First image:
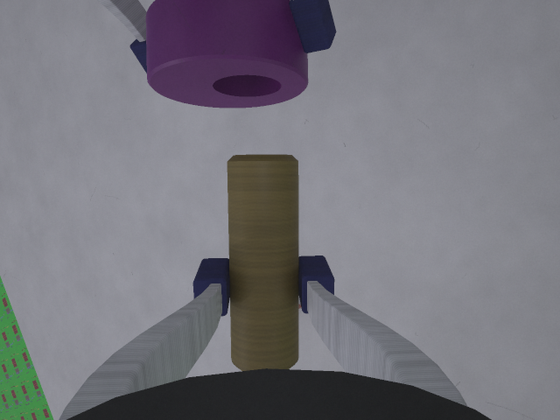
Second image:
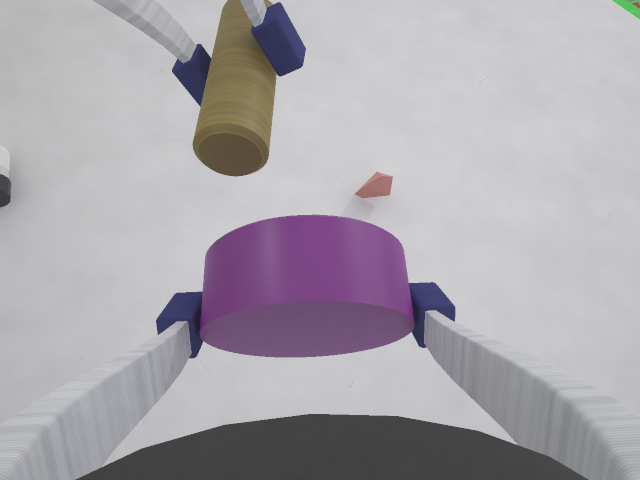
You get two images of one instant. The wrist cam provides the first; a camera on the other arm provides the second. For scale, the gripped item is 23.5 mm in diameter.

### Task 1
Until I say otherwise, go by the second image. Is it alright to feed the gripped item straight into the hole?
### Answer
Not yet. Tilt the gripped item's rear end 4° left and 5° to the near side, pivoting on its tip. Shift the gripped item 17 mm right and 15 mm to the far side. Then slide it straight in.
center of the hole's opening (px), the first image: [247, 86]
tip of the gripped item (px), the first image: [262, 155]
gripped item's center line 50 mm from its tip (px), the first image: [264, 302]
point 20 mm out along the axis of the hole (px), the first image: [248, 138]
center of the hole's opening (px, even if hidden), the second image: [284, 264]
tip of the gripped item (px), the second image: [230, 155]
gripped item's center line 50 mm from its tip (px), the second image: [246, 53]
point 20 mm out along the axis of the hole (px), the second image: [283, 209]
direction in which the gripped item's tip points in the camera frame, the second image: [-0.01, 0.85, -0.53]
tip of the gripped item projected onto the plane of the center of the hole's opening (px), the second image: [226, 242]
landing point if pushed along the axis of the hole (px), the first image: [260, 65]

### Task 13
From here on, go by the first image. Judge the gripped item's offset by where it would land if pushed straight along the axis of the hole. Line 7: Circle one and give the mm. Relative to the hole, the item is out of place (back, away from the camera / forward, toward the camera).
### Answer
Forward, toward the camera, 23 mm

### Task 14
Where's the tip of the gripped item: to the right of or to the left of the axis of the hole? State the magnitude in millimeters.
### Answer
right, 5 mm
